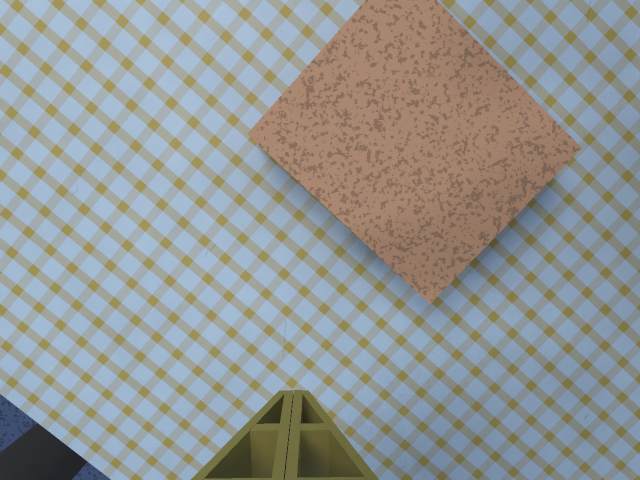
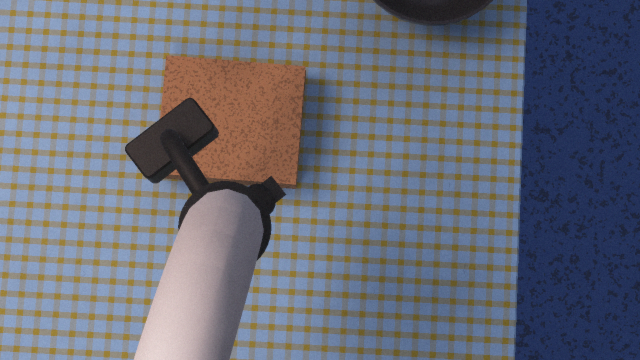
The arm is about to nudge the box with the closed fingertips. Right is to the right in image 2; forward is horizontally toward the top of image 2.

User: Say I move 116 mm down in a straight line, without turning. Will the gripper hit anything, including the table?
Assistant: No.
